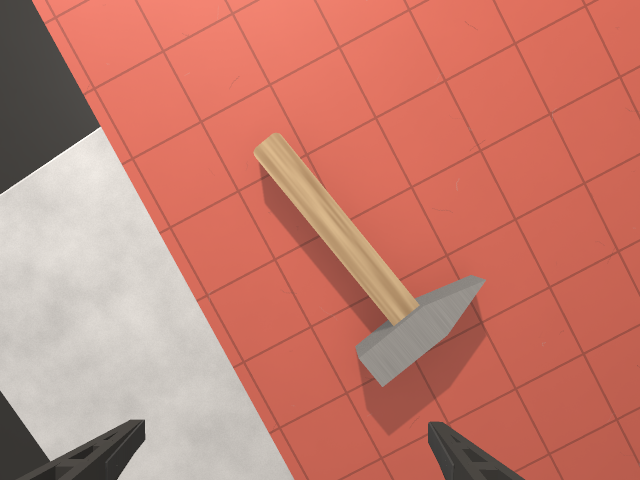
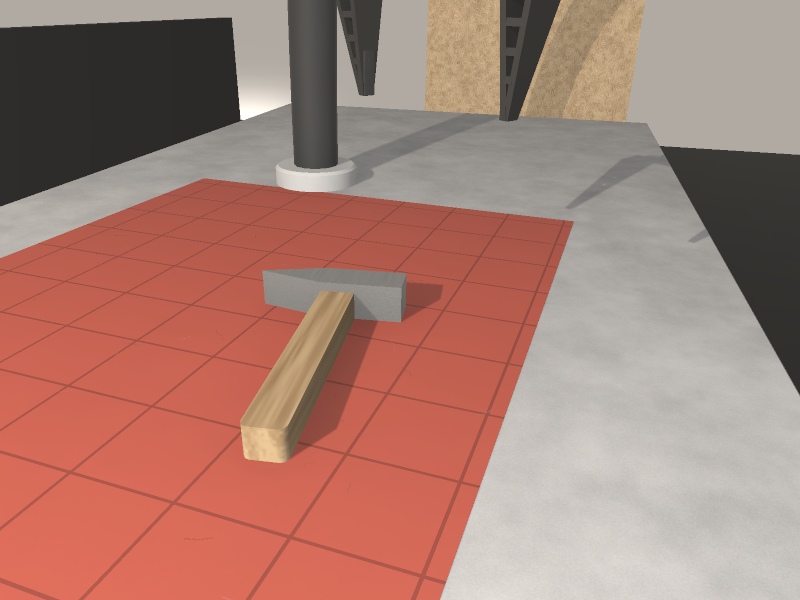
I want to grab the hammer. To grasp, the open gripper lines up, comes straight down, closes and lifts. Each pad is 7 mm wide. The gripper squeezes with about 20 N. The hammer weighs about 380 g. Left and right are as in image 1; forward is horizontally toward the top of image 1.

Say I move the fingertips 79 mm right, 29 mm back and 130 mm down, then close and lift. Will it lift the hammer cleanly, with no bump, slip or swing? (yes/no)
no

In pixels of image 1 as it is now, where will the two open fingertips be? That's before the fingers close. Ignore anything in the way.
(349, 369) and (489, 370)

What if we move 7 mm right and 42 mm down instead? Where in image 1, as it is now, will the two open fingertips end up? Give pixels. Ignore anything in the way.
(204, 379) and (417, 381)
